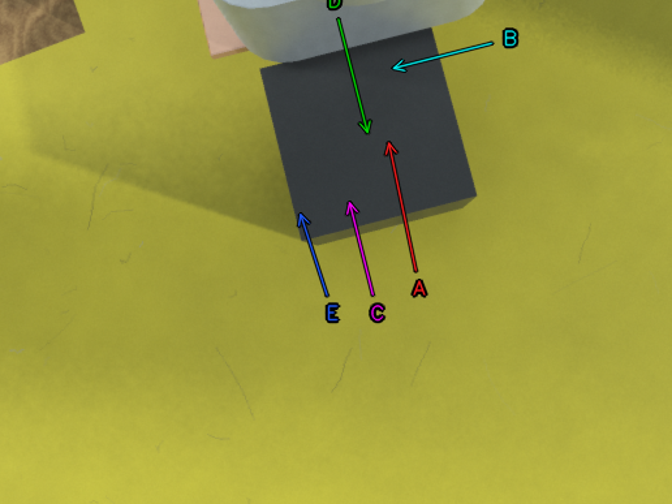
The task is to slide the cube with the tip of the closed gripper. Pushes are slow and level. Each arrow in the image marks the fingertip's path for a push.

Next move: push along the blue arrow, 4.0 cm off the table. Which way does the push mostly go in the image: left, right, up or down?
up

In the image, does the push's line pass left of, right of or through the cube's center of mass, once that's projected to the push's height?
Left of it

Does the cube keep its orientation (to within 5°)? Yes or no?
No
